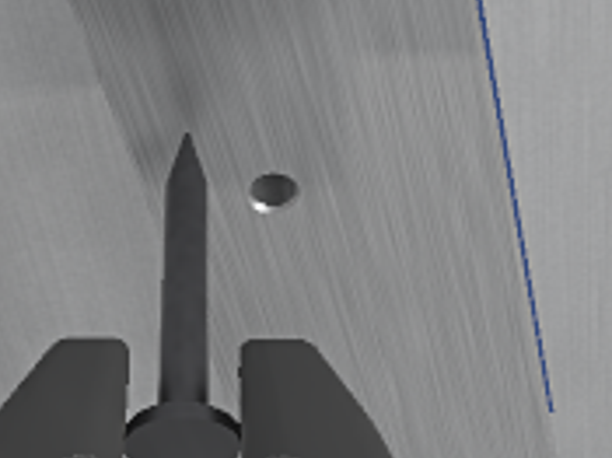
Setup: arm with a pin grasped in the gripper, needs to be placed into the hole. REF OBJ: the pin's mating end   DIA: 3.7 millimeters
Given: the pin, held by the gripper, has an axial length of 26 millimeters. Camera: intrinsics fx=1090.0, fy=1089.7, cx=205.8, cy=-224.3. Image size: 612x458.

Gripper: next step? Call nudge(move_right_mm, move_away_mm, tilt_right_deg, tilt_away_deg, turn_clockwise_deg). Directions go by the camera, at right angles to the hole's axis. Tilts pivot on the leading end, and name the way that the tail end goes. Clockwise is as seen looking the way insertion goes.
nudge(7.6, 7.7, 0, -5, 0)

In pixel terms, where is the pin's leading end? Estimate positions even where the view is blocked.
(187, 134)

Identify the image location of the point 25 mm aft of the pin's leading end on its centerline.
(182, 427)

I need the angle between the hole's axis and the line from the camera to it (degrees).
48 degrees

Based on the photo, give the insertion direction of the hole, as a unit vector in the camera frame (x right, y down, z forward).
[0.00, -0.45, 0.89]

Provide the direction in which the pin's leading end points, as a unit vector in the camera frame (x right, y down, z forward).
[0.00, -0.53, 0.85]

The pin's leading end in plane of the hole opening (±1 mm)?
yes

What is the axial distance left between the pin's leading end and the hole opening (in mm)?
0.2 mm

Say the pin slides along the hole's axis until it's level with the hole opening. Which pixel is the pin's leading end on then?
(187, 132)

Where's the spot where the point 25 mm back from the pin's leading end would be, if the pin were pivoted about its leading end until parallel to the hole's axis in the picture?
(181, 407)

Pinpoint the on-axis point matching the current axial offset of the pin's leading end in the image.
(273, 194)

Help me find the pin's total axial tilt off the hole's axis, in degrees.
5 degrees
